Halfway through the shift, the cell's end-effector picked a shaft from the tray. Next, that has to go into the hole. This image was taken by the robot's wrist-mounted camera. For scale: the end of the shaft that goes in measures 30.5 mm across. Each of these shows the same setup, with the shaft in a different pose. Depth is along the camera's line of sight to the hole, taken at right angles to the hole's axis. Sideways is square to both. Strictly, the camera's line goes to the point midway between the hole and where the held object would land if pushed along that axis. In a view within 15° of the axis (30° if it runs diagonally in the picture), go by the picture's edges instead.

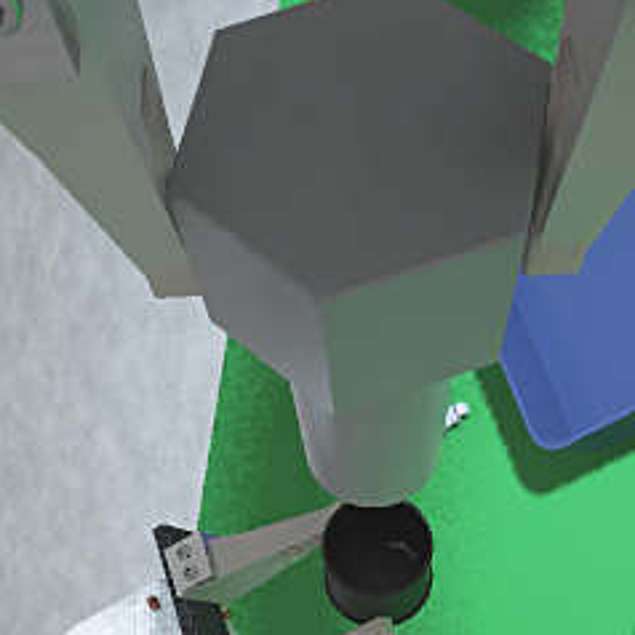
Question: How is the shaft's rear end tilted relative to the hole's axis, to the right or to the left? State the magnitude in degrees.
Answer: 0°

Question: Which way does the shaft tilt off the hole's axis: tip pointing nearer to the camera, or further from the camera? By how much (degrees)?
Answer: 0°

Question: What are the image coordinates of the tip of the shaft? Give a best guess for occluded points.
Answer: (373, 447)

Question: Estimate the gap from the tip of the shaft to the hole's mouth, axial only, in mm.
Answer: 64.8 mm

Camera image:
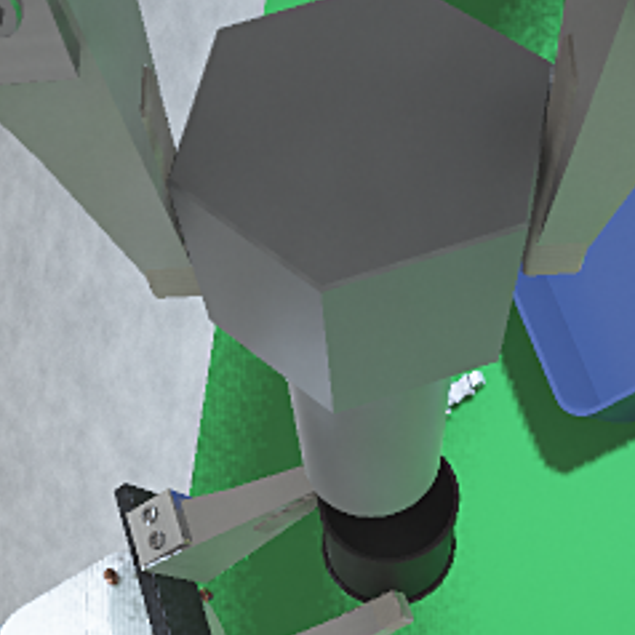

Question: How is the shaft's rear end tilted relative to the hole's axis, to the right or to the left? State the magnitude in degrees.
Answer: 0°

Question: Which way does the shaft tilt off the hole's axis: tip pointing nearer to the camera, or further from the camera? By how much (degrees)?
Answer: nearer, 2°

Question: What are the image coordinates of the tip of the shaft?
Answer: (371, 458)

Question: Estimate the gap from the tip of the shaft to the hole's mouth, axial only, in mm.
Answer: 12.0 mm

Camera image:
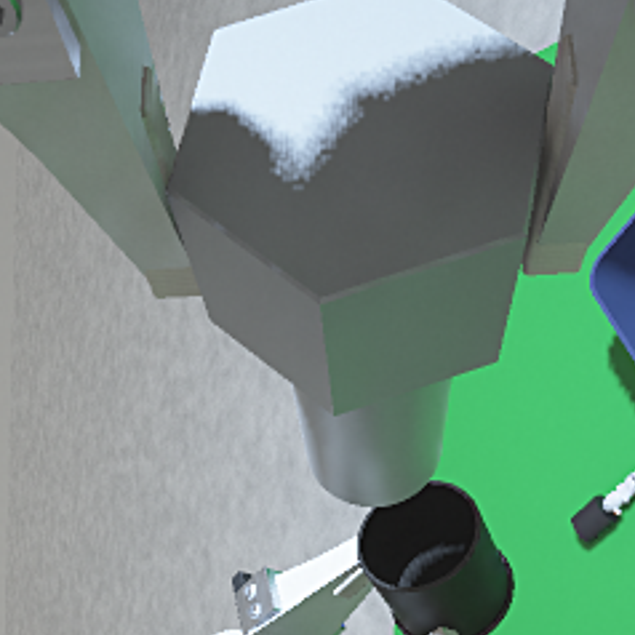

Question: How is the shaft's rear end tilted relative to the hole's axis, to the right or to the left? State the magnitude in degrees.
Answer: right, 12°

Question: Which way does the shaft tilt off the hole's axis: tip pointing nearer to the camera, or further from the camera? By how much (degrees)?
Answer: further, 20°

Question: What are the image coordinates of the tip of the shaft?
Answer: (373, 447)

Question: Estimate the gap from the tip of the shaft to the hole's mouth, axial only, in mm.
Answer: 33.6 mm

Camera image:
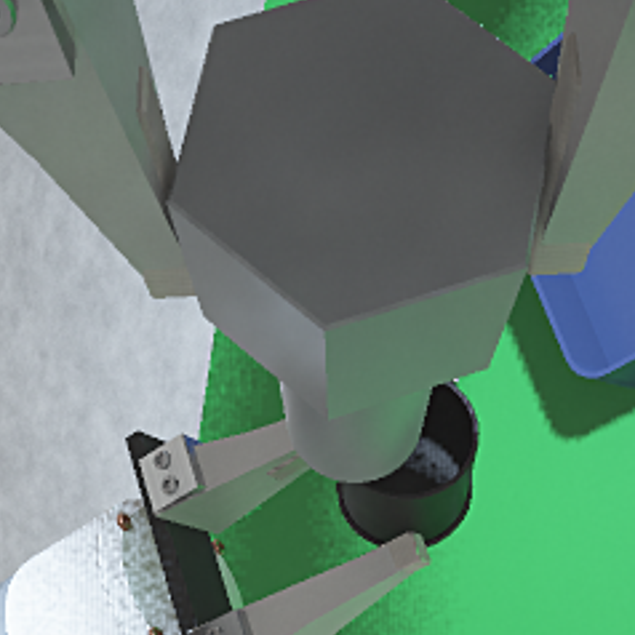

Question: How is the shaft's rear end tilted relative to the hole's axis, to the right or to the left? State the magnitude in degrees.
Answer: right, 3°

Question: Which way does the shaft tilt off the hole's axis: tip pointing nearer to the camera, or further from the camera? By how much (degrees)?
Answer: further, 6°

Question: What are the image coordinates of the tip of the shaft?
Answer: (354, 421)

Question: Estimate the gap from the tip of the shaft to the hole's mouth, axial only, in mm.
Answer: 6.5 mm

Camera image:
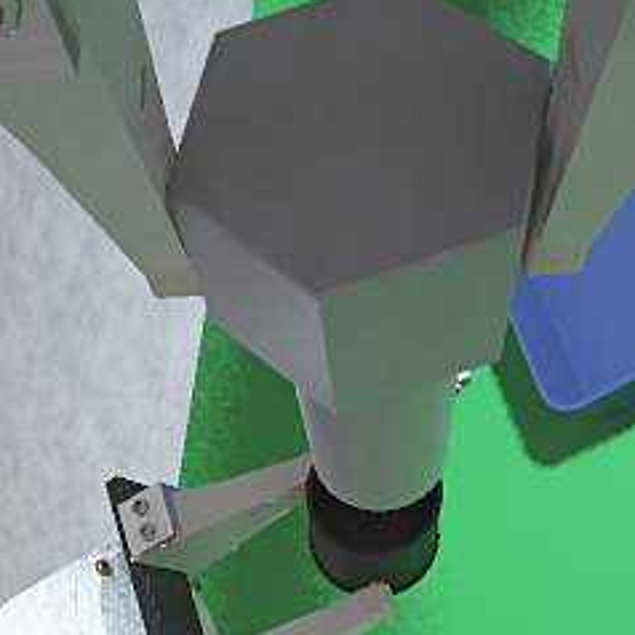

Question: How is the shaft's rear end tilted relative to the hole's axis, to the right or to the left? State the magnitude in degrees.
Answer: left, 2°

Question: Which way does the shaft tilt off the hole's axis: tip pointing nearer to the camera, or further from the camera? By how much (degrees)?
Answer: nearer, 1°

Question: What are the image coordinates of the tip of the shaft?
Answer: (380, 451)

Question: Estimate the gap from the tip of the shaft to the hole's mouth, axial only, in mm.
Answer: 16.9 mm

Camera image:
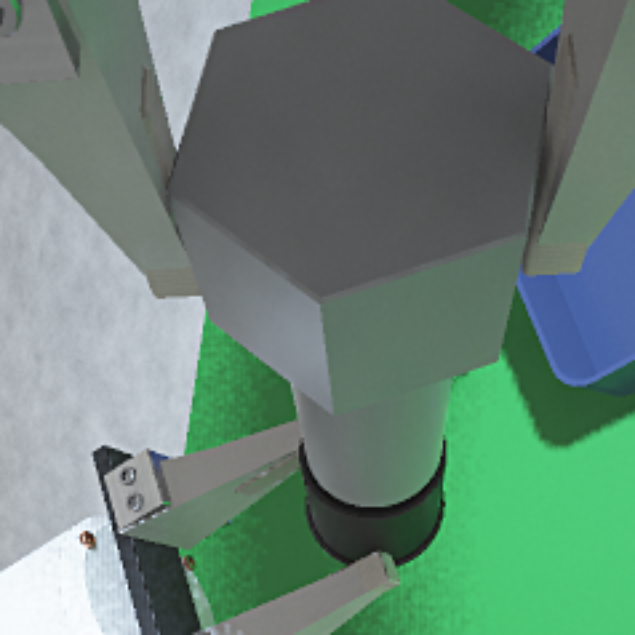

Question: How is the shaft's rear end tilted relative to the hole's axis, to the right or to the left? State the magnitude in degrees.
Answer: 0°

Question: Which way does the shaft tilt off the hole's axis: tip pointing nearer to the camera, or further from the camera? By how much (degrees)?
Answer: 0°

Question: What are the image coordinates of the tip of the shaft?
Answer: (373, 447)

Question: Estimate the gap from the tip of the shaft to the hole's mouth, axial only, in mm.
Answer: 1.2 mm

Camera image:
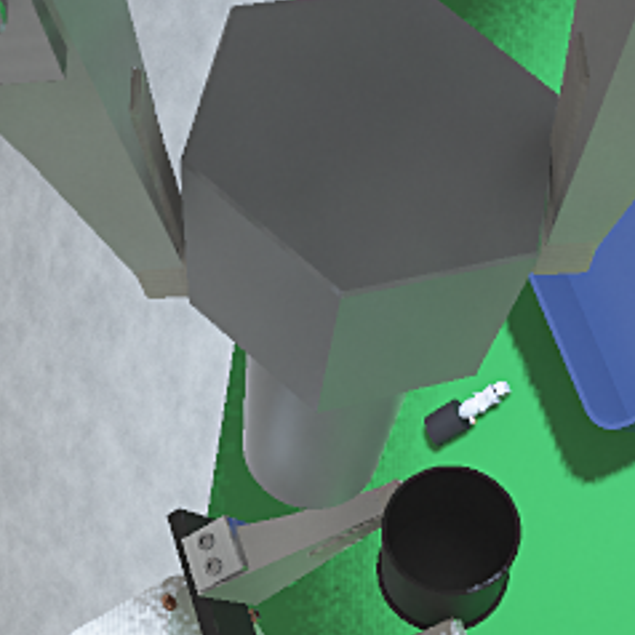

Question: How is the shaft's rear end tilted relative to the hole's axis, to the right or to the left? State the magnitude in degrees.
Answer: right, 11°

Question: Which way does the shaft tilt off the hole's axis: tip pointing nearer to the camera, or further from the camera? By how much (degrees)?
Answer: nearer, 1°

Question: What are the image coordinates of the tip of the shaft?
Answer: (311, 449)

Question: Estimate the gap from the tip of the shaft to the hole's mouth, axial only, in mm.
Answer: 19.7 mm

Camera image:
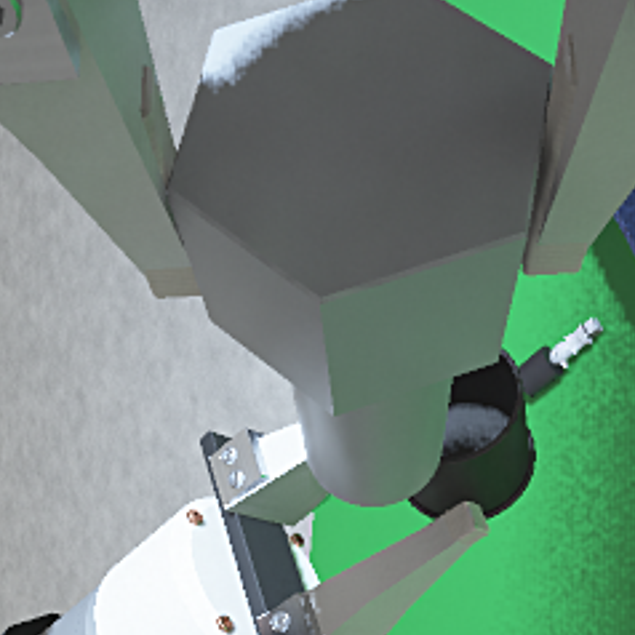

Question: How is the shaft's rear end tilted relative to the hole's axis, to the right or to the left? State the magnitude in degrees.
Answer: right, 11°

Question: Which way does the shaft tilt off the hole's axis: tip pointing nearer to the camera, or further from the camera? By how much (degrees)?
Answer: further, 5°

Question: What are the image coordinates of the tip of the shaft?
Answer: (373, 447)

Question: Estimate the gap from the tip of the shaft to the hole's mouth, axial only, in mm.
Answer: 2.8 mm
